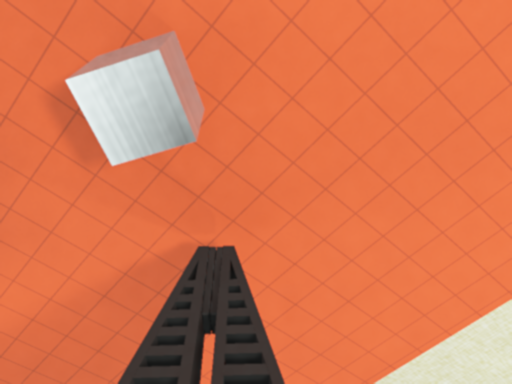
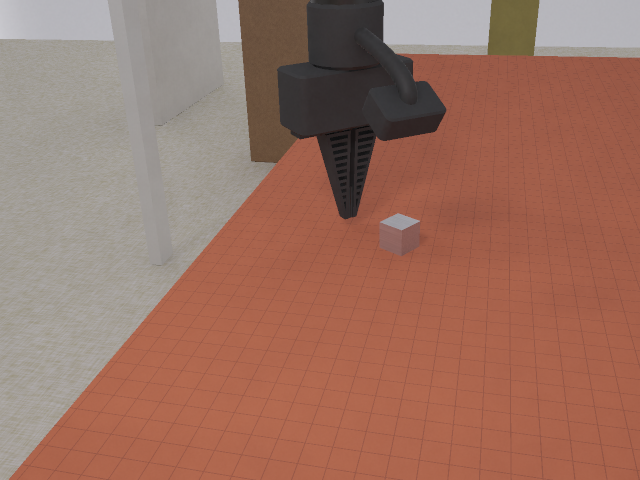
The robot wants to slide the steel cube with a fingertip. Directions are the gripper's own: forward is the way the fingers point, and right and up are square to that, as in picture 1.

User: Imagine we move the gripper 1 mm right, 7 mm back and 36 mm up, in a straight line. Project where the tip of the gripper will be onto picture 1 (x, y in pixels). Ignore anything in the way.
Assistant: (212, 181)

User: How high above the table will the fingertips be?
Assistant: 19 mm

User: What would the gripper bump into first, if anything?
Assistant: Nothing
